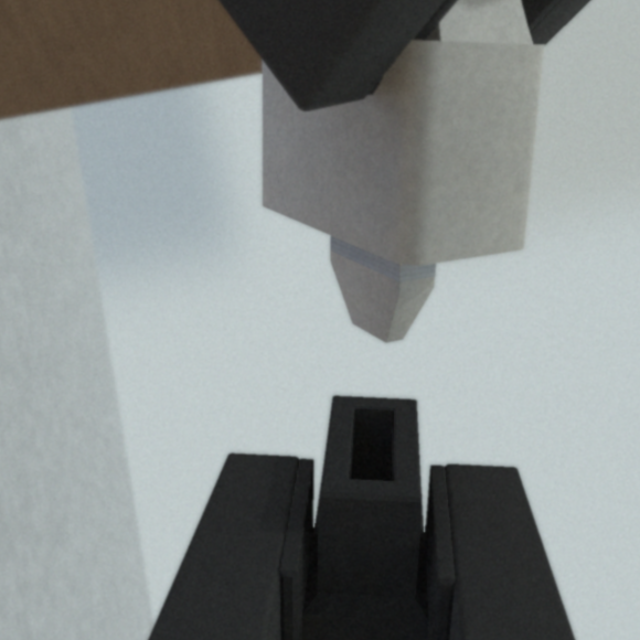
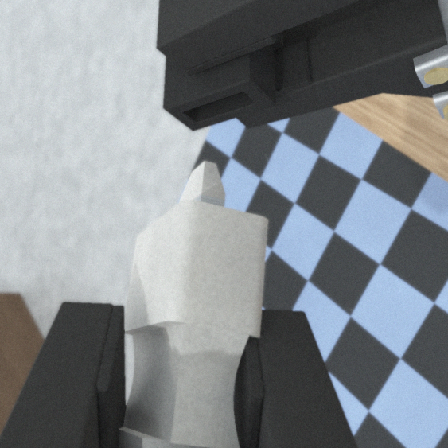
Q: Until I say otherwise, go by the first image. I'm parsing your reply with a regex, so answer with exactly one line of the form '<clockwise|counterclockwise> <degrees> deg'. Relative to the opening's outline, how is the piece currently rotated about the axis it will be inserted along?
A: counterclockwise 35 deg

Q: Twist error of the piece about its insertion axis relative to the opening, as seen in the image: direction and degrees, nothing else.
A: counterclockwise 35°

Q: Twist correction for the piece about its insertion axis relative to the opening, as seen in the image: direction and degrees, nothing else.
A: clockwise 35°

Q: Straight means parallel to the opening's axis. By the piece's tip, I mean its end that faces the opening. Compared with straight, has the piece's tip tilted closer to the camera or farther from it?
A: Closer to the camera.

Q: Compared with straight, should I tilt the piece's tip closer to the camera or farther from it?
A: Farther from the camera.

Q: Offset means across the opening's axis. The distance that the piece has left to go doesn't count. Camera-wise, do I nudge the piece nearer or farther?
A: nearer

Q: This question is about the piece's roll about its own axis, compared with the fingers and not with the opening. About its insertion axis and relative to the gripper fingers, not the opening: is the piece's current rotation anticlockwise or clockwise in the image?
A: clockwise

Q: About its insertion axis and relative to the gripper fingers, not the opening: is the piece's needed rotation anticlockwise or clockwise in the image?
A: anticlockwise

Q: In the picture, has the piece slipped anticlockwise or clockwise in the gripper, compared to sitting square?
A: clockwise
